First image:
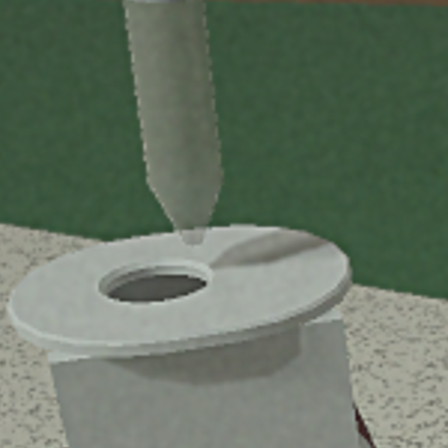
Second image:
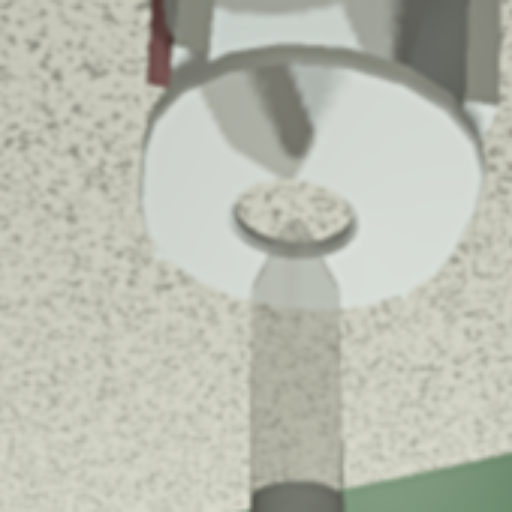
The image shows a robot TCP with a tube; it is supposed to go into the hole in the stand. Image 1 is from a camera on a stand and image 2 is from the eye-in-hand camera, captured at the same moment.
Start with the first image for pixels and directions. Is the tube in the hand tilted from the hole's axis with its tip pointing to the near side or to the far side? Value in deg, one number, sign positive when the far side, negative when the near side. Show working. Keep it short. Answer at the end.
If it were straight, the tube would be seen about 70° from end-on
It's seen about 66° from end-on
Its back end leans 70 - 66 = 4° to the near side, so its tip points to the far side
=> 4
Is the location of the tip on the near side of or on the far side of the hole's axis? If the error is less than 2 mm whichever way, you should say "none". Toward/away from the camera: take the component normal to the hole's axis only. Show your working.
The first image: tip at [193, 242], hole at [156, 280]
The second image: tip at [294, 225], hole at [292, 221]
Let g be the gap along the axis, d the offset away from the first image's camera, and s the offset to the right in the first image
s ≈ 4.9 mm
In the first image it looks 3.7 mm out along the axis: 0.93 g + 0.36 d = 3.7
In the second image it looks 0.2 mm across the axis (right is positive): -0.99 d + 0.17 s = 0.2
Solving: g = 3.7 mm, d = 0.6 mm
=> none
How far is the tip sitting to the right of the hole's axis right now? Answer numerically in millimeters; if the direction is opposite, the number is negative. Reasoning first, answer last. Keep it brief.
Tip at [193, 242], hole at [156, 280]
Gap along the axis ≈ 3.7 mm
Pushed straight in, it lands at [198, 272]
Its miss has a component of 43.2 px right
Scale that way ≈ 8.87 px/mm
Offset = 43.2 / 8.87 = 4.9 mm
=> 4.9
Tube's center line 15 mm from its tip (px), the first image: [177, 113]
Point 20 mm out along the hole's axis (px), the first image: [123, 105]
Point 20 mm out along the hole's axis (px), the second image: [279, 406]
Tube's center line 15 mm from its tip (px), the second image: [295, 367]
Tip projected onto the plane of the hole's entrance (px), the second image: [297, 191]
